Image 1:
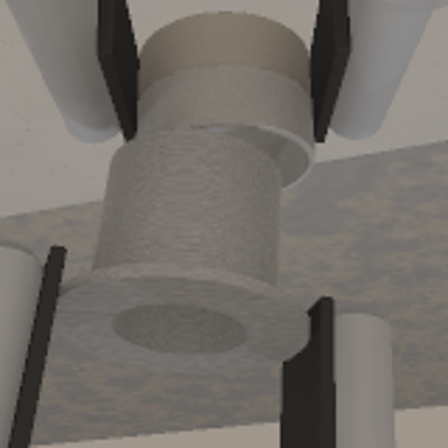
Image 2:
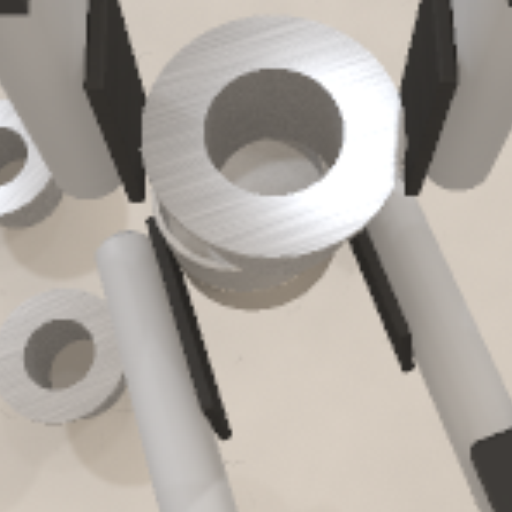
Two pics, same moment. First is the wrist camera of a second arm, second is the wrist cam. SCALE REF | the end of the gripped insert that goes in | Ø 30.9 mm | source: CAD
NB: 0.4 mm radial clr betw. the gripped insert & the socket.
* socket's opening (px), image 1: [225, 165]
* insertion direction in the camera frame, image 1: [-0.02, -0.87, 0.49]
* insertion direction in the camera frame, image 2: [0.07, 0.44, 0.89]
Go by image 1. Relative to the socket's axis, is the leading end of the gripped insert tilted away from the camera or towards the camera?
away
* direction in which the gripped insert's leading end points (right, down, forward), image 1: [0.06, -0.81, 0.58]
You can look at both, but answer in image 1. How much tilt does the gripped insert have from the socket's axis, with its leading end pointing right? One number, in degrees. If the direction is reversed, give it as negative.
+5
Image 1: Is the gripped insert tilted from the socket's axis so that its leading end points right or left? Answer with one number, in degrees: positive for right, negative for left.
+5
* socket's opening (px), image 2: [240, 185]
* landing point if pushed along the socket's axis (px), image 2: [278, 205]
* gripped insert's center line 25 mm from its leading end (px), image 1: [182, 308]
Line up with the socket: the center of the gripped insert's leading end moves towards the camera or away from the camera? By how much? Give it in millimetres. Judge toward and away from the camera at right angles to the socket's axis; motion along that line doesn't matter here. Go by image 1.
away, 7 mm
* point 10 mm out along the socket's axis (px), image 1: [226, 214]
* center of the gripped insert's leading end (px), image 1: [195, 177]
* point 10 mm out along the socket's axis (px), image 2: [232, 162]
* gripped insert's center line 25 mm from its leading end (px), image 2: [274, 139]
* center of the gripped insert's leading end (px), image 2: [275, 193]
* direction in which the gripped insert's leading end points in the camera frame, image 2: [-0.04, 0.37, 0.93]
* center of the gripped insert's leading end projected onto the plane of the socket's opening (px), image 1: [195, 150]
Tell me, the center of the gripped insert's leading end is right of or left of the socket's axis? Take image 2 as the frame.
right
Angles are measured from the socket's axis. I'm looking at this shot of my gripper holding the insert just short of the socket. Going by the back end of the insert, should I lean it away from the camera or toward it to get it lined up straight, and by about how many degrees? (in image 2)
Away from the camera, 6°
